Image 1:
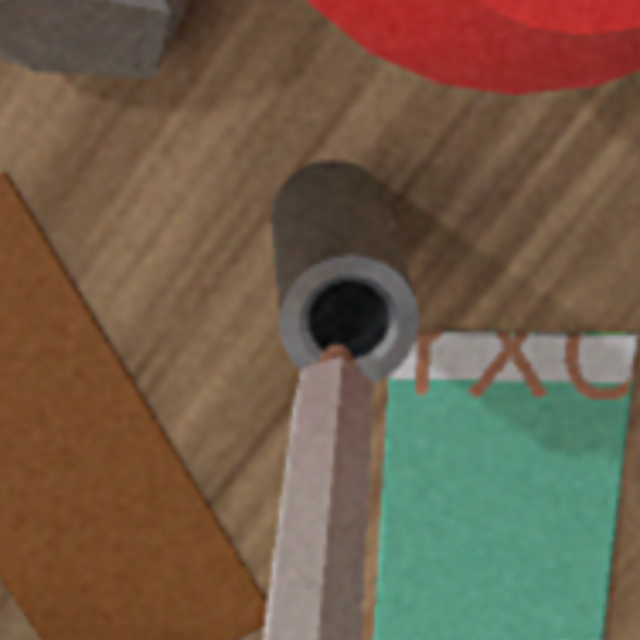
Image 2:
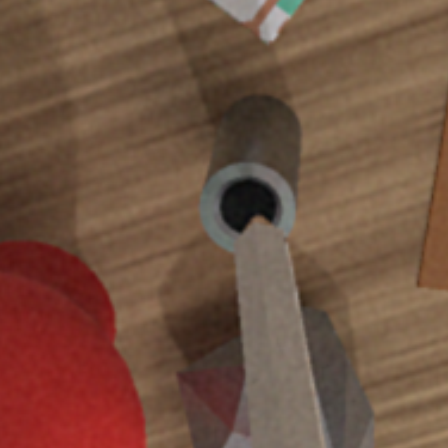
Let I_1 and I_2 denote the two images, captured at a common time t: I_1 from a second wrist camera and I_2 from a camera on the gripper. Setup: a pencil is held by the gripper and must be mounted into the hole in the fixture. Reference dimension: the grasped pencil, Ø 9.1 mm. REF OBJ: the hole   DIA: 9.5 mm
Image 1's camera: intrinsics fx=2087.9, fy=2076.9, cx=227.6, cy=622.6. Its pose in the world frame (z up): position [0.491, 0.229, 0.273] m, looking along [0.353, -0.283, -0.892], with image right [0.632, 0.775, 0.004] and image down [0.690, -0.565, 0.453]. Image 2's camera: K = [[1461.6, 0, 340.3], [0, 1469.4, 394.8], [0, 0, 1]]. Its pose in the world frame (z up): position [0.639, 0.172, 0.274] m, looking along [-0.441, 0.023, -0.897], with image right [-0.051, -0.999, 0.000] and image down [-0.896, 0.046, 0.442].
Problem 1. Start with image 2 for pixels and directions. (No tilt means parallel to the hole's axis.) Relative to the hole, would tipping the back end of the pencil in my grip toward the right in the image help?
No
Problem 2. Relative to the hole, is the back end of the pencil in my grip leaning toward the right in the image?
Yes
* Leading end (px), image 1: (338, 343)
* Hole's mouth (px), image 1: (349, 323)
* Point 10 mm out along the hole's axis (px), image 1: (354, 352)
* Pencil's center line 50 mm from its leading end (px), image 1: (319, 546)
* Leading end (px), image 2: (257, 216)
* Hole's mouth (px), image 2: (247, 209)
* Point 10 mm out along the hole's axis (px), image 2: (244, 230)
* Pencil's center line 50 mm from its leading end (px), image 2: (275, 345)
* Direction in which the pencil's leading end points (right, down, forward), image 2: [-0.10, -0.45, 0.89]
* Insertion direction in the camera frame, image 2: [0.00, -0.44, 0.90]
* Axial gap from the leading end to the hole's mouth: 3.7 mm
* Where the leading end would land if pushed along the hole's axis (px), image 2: (258, 209)
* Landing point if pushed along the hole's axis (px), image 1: (336, 332)
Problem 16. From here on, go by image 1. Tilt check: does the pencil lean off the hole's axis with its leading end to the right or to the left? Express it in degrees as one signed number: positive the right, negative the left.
5.3
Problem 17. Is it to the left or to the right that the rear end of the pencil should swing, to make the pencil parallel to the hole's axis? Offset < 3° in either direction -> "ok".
Right
